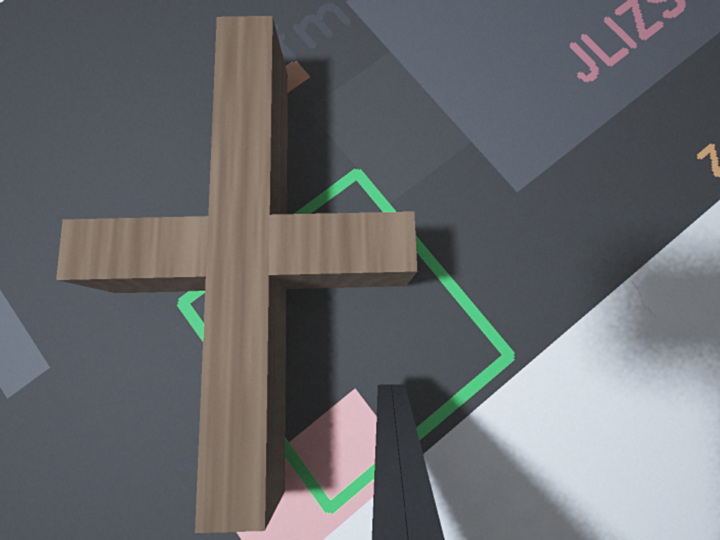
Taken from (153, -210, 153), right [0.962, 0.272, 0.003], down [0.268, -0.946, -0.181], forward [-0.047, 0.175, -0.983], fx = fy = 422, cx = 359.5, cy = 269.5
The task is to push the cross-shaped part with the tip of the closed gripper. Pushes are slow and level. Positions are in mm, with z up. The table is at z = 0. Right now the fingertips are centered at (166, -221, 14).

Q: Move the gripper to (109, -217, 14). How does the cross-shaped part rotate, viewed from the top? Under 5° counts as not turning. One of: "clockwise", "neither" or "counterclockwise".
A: clockwise

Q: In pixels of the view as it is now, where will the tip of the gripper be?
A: (225, 330)

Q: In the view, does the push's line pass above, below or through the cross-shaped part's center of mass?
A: Below it

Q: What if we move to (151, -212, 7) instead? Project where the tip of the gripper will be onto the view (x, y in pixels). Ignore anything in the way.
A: (353, 352)
